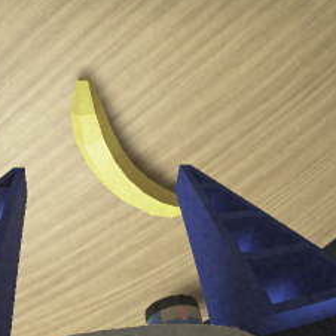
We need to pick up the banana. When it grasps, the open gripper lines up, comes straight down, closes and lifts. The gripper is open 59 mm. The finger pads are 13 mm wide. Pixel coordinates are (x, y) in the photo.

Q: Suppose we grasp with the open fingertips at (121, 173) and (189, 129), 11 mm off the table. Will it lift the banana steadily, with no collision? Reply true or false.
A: false
